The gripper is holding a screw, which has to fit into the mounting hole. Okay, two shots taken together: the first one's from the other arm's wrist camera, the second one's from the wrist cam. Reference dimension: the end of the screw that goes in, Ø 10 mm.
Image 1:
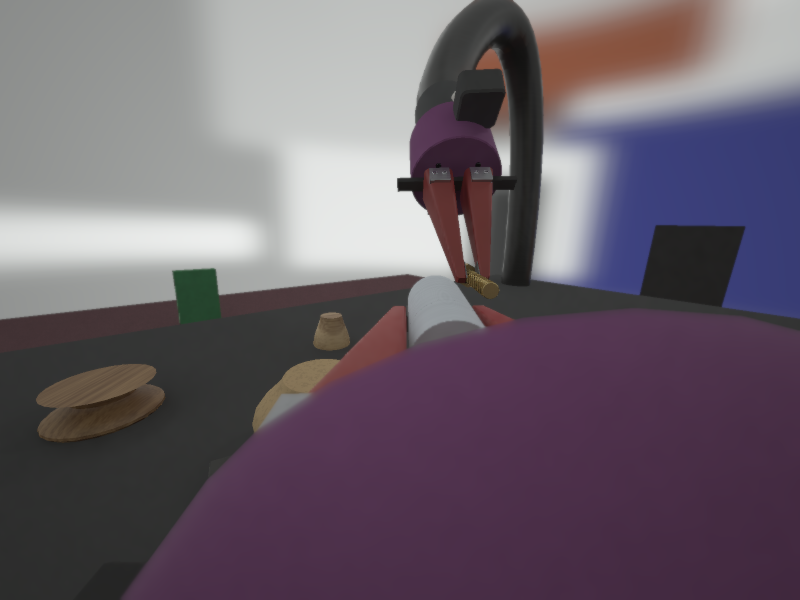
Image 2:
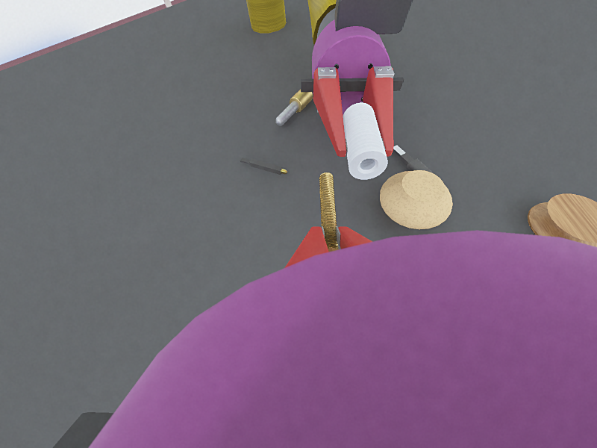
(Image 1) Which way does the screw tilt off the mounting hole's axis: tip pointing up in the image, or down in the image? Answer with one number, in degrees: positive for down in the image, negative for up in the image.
-5

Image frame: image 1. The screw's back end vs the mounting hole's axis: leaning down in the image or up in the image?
Down

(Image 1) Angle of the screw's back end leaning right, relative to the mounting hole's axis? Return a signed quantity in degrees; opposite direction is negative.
0

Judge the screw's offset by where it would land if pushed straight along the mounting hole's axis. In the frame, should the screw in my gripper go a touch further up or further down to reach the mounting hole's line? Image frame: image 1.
down
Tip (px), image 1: (490, 290)
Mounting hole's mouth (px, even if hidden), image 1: (434, 301)
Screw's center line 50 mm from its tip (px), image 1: (470, 277)
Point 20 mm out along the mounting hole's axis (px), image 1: (431, 291)
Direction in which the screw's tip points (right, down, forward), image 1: [-0.01, 0.22, -0.98]
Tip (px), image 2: (326, 176)
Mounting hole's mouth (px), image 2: (367, 166)
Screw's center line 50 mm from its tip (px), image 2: (329, 240)
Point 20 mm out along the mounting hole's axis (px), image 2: (372, 186)
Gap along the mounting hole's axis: 12.9 mm
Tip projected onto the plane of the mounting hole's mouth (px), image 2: (325, 164)
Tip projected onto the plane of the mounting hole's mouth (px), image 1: (497, 297)

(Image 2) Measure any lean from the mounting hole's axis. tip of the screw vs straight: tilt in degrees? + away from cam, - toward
-4°

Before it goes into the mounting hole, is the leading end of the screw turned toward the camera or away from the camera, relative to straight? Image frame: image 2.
toward
